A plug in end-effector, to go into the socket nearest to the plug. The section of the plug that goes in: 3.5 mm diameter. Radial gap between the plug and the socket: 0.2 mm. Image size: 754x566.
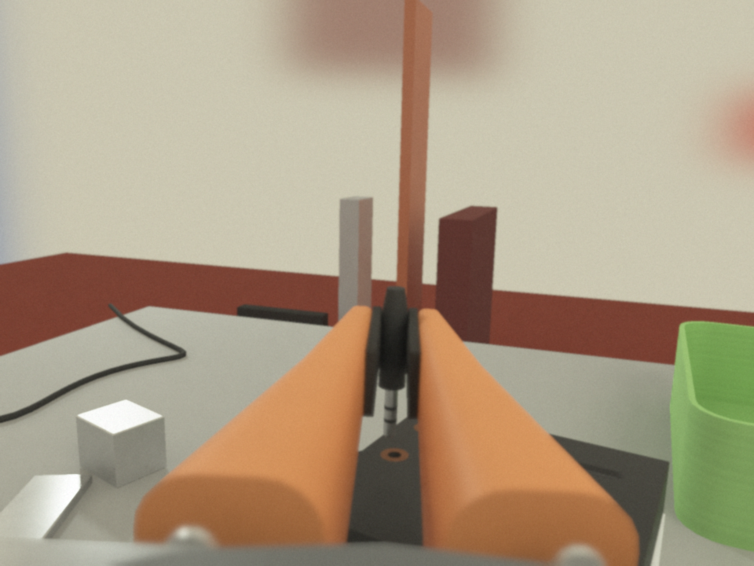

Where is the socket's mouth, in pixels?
(394, 454)
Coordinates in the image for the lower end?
(389, 435)
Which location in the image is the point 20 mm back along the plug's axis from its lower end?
(392, 363)
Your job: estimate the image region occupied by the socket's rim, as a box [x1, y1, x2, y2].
[387, 451, 401, 458]
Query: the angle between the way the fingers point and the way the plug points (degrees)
90.0
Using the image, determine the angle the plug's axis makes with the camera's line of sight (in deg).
64.0
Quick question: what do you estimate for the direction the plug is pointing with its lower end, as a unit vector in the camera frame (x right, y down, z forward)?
[-0.04, 0.97, 0.22]
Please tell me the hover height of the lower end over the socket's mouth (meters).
0.0091
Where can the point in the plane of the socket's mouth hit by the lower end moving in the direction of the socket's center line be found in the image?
(388, 467)
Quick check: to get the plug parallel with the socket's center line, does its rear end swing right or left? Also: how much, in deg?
0.8 degrees left
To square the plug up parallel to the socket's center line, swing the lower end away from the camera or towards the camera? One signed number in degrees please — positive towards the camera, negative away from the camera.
0.9
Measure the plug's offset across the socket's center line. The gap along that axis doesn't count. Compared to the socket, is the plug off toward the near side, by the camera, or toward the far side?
Toward the near side, 7.1 mm.
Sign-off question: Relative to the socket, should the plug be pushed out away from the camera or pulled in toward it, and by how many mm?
Out away from the camera, 7.1 mm
